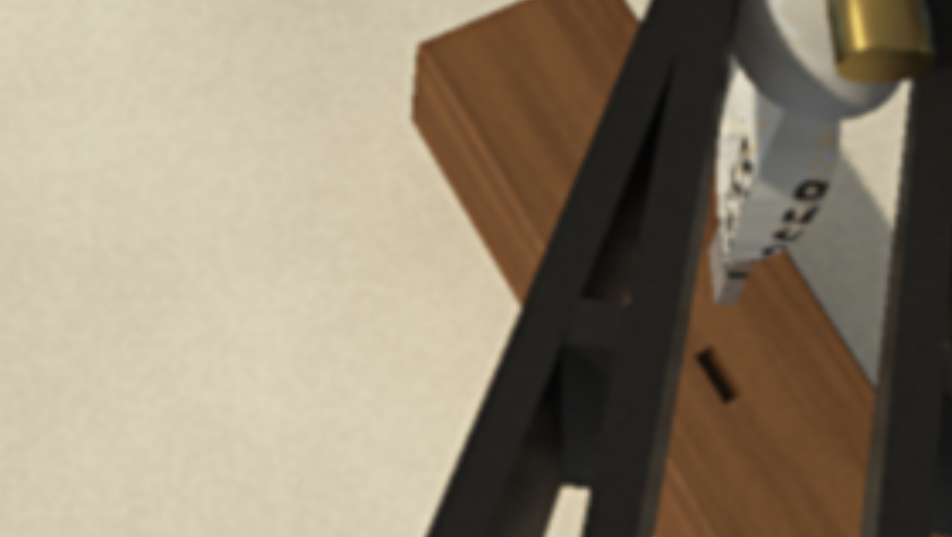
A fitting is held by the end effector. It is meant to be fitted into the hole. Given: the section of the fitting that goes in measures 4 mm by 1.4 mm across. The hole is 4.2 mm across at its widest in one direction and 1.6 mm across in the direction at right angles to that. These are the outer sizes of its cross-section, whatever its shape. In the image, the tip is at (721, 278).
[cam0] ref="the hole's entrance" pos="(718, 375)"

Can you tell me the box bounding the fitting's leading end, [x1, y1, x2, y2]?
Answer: [708, 251, 735, 305]
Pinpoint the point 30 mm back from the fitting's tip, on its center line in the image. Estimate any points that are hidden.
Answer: (815, 48)
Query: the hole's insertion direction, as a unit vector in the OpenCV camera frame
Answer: [-0.20, 0.53, 0.82]
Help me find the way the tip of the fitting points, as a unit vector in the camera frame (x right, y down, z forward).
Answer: [-0.23, 0.56, 0.80]
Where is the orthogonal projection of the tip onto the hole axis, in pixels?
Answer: (741, 315)
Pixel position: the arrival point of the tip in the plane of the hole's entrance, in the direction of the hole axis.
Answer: (700, 339)
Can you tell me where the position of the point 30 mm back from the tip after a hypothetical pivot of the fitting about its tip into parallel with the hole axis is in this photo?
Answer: (798, 62)
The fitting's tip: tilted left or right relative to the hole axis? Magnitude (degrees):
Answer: Left, 1 degree
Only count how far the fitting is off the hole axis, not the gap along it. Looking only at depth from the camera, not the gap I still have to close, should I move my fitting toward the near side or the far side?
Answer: Toward the near side.
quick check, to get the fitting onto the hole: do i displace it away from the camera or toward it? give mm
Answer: toward the camera, 2.0 mm
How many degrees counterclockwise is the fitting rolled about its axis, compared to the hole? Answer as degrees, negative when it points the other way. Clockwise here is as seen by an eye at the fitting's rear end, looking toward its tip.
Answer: -25
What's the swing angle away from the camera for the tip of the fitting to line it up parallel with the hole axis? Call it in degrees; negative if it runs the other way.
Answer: 2
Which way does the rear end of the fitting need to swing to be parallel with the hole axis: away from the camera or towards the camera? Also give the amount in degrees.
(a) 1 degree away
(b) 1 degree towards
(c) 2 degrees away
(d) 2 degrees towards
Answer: d
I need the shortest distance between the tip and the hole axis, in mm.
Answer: 2.9 mm
